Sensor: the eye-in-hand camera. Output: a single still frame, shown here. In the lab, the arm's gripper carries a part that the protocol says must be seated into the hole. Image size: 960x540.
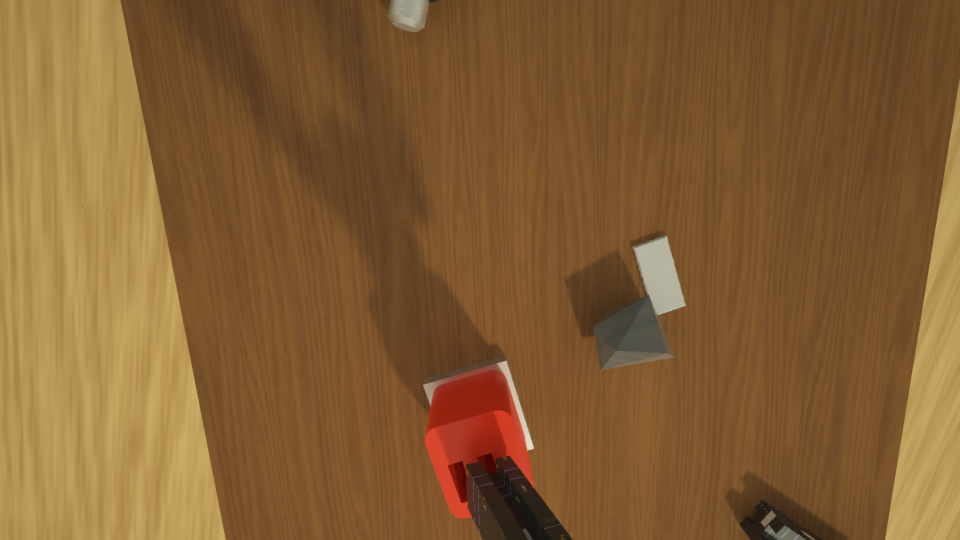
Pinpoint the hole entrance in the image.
(476, 478)
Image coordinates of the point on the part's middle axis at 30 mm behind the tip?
(515, 526)
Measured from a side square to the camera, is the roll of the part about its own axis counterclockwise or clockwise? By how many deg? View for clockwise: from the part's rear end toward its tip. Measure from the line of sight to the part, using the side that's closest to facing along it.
Clockwise, 26°
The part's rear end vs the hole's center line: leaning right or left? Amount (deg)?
Right, 17°
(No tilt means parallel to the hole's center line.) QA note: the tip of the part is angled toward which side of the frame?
Left
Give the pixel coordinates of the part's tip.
(488, 481)
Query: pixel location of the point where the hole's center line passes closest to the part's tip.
(476, 486)
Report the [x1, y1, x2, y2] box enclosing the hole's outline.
[449, 453, 503, 502]
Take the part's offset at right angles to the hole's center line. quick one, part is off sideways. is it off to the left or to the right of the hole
to the right
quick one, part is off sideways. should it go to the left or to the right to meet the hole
to the left
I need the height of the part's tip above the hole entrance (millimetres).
5 mm
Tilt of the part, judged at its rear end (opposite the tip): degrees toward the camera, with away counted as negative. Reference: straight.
5°
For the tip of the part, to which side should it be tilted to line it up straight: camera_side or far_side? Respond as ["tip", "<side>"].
["tip", "camera_side"]
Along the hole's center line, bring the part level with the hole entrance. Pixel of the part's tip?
(488, 473)
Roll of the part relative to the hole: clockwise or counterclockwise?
Clockwise
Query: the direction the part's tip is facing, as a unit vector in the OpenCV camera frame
[-0.30, -0.11, 0.95]
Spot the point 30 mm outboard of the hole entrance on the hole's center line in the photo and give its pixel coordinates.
(476, 531)
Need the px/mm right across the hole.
2.3
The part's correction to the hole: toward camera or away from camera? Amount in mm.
Away from camera, 2 mm.
